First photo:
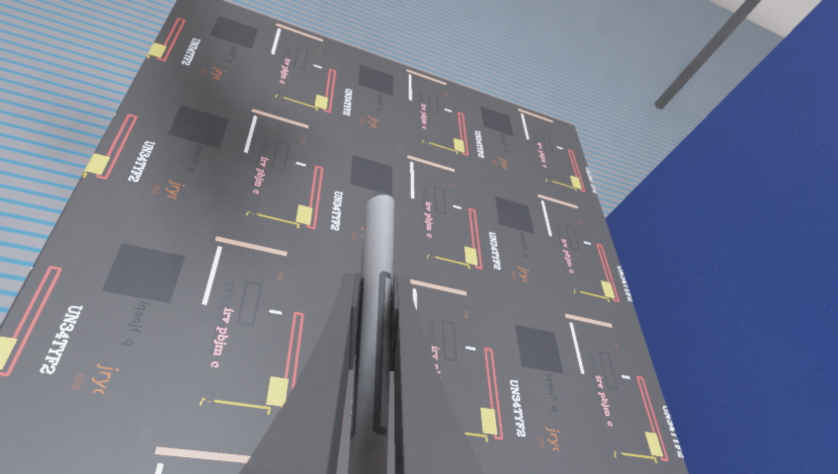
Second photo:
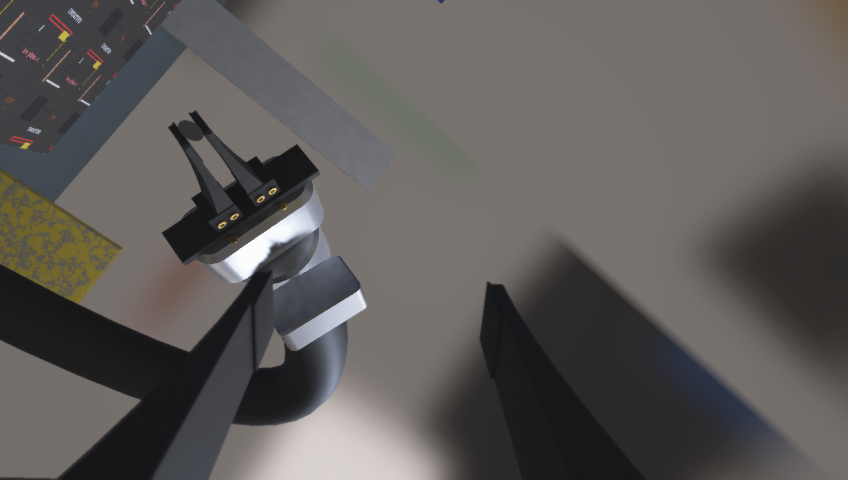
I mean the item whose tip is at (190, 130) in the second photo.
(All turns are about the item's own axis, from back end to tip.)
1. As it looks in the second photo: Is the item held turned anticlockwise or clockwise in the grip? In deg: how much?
20.7 deg anticlockwise
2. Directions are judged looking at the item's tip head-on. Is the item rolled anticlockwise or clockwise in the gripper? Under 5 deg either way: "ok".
Anticlockwise
